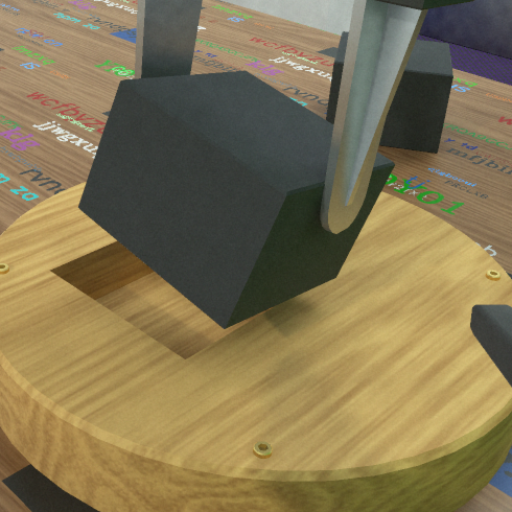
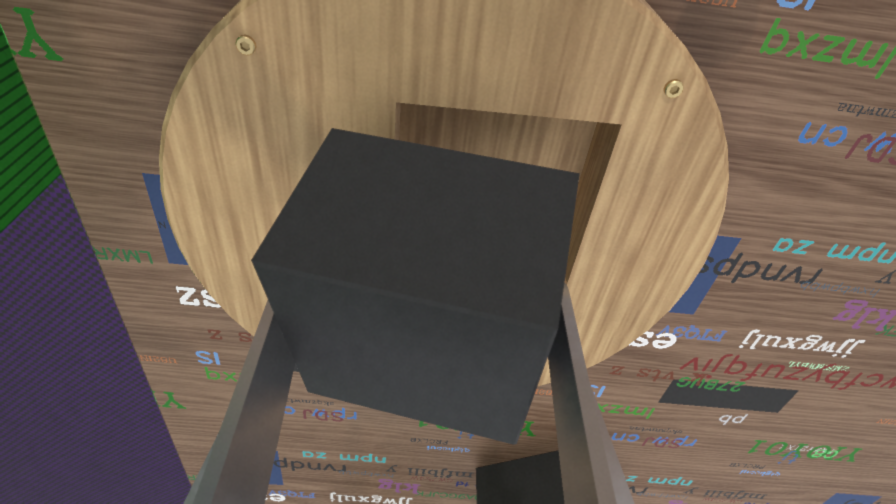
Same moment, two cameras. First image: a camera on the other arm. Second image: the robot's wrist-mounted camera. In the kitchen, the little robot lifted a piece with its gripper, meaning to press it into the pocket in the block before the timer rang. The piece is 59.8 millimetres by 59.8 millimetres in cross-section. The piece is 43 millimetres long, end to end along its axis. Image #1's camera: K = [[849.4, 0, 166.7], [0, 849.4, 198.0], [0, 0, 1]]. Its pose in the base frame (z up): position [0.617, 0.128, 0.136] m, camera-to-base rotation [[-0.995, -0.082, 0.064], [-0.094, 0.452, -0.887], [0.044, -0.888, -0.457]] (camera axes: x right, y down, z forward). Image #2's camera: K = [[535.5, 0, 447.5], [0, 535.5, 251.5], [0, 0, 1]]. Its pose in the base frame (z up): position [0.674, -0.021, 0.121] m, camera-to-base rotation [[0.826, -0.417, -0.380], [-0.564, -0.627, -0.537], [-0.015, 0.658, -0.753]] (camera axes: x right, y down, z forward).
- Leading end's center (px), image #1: [210, 245]
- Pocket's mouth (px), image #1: [183, 275]
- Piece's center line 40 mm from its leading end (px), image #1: [258, 132]
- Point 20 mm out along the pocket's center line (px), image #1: [186, 222]
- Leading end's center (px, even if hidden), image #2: [449, 231]
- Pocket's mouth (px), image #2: [492, 205]
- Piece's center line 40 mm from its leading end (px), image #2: [408, 356]
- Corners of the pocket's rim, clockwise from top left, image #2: [395, 102], [621, 124], [566, 284], [389, 270]
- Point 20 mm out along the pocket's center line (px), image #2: [496, 247]
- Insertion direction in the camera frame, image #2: [0.01, -0.66, 0.75]
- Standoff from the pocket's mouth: 19.2 mm
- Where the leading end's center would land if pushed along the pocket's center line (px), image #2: [450, 191]
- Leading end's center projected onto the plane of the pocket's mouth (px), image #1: [206, 297]
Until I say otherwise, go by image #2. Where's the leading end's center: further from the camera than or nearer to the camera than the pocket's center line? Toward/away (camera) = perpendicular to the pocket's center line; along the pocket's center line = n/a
Nearer
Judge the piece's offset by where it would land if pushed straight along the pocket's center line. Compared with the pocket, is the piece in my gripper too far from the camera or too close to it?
It's too close to the camera.
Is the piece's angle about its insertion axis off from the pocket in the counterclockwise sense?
Yes.
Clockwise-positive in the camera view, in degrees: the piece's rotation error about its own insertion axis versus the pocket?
-3°
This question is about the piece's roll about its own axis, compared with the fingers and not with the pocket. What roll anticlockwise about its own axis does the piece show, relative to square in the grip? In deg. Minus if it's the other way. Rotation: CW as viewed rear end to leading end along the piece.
-1
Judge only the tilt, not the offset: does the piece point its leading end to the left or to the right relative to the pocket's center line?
Right
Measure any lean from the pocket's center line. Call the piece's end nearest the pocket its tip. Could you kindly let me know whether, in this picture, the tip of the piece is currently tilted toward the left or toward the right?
The tip is tilted toward the right.
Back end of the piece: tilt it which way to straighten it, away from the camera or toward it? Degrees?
Toward the camera, 9°
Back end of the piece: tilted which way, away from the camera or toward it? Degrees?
Away from the camera, 9°
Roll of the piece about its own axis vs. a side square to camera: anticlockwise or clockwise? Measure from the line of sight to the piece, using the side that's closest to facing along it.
Anticlockwise
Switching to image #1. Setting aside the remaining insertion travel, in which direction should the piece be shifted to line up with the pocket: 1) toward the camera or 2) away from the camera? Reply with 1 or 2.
2
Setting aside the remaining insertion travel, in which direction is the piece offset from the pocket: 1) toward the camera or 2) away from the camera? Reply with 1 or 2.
1
